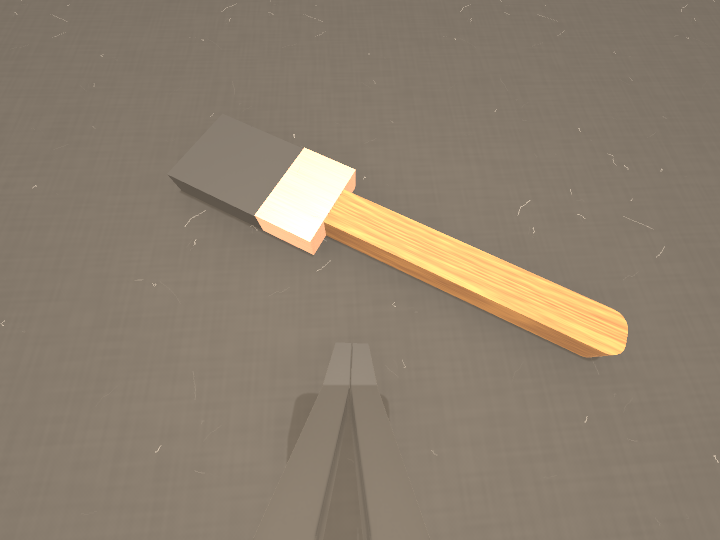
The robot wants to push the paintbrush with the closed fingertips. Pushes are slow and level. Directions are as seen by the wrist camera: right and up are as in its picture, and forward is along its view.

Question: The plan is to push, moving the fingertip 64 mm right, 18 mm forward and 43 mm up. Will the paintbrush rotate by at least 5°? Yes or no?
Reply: Yes
